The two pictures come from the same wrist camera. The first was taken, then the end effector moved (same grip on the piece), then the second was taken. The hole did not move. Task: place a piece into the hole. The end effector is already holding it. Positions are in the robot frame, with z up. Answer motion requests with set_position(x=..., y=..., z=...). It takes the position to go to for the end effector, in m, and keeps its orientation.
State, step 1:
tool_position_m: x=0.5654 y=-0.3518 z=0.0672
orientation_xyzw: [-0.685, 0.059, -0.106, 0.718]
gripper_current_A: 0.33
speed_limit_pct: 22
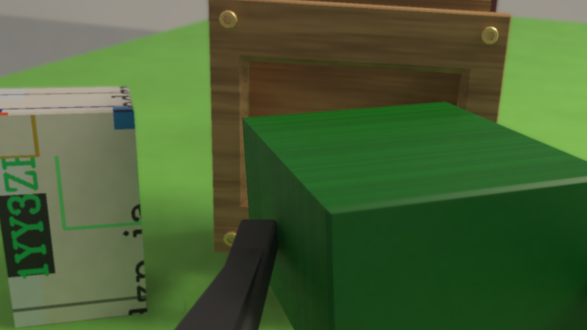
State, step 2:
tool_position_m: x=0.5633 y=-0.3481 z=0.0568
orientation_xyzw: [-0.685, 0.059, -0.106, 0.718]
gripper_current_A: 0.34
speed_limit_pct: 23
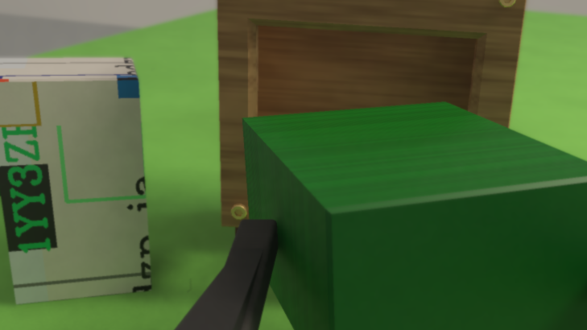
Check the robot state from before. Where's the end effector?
x=0.5633 y=-0.3481 z=0.0568
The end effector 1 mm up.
set_position(x=0.5633, y=-0.3481, z=0.0578)
